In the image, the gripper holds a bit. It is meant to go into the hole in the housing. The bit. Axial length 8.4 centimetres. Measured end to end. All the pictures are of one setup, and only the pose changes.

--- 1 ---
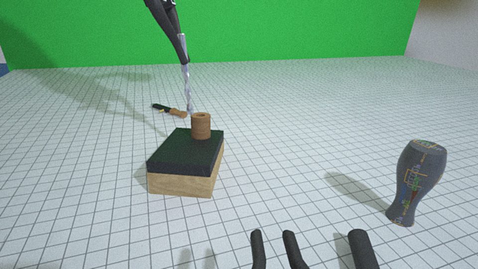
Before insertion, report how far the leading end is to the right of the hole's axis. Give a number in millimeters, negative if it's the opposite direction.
-11.2
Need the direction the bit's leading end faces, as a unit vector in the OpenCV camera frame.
[0.04, 0.93, 0.38]

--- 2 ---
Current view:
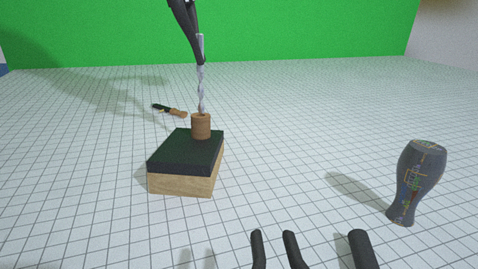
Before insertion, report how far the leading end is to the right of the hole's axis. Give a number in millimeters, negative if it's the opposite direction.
0.7
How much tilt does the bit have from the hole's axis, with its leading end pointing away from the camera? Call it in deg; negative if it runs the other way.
6
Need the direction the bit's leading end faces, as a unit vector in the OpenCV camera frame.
[-0.05, 0.88, 0.47]

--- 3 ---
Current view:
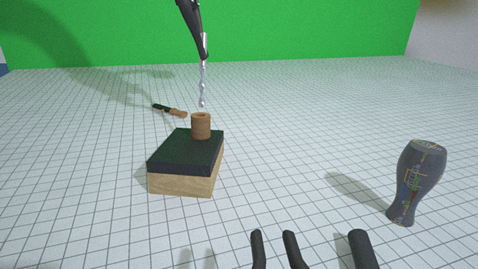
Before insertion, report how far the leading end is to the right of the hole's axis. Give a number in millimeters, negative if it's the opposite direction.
1.4
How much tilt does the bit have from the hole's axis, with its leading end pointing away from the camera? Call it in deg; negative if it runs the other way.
-20
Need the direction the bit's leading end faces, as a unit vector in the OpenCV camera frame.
[-0.03, 1.00, 0.04]

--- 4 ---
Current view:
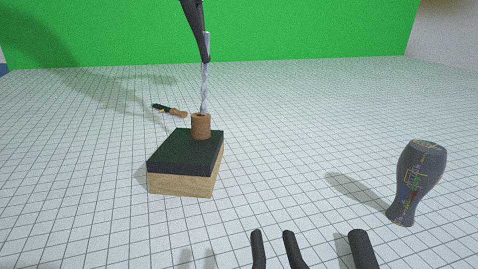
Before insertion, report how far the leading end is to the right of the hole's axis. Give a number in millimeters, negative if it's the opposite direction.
2.6
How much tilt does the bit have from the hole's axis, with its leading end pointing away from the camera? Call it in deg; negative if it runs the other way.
1
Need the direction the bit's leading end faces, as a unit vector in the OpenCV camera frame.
[-0.09, 0.92, 0.38]

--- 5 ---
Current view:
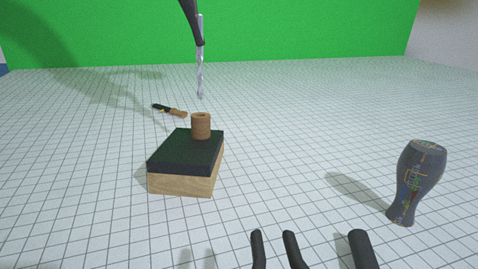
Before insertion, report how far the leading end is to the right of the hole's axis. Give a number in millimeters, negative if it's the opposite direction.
0.0
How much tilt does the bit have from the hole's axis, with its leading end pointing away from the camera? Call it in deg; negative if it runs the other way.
0
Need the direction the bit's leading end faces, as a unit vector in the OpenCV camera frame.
[-0.04, 0.93, 0.37]
